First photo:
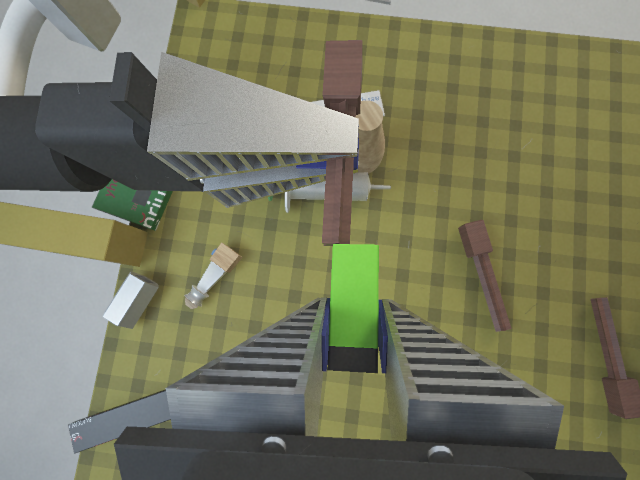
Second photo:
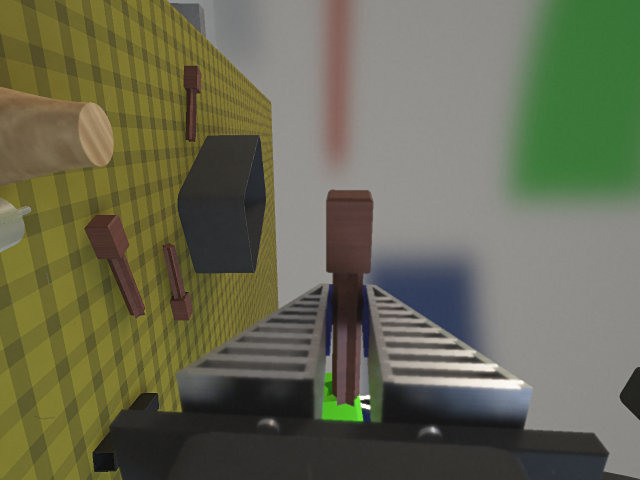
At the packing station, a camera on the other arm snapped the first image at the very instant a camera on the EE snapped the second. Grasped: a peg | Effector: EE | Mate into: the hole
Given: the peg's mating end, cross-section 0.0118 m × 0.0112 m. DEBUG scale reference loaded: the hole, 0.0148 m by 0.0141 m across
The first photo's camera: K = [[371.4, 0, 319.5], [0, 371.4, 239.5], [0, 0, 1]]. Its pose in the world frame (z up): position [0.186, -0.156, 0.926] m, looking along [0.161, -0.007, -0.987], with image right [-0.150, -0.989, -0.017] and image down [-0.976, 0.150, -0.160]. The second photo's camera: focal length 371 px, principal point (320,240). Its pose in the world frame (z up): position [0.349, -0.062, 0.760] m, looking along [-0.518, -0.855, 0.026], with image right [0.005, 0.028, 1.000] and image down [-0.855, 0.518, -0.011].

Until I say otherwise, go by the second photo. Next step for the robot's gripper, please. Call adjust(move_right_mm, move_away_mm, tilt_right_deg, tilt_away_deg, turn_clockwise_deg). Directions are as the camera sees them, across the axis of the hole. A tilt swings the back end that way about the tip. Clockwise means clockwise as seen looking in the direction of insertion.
adjust(-2.8, 9.2, -8, 0, 0)
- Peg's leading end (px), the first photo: (334,245)
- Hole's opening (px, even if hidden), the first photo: (356,250)
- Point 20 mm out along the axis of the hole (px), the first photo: (357,206)
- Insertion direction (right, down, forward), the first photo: [-0.05, 0.95, -0.31]
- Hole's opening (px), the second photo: (337,385)
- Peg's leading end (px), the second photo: (345,397)
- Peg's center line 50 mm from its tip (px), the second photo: (347,293)
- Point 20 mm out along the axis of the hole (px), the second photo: (330,349)
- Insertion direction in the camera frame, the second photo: [0.15, 0.93, 0.34]
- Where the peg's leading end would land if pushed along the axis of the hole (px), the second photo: (345,399)
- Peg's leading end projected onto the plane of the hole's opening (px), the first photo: (334,247)
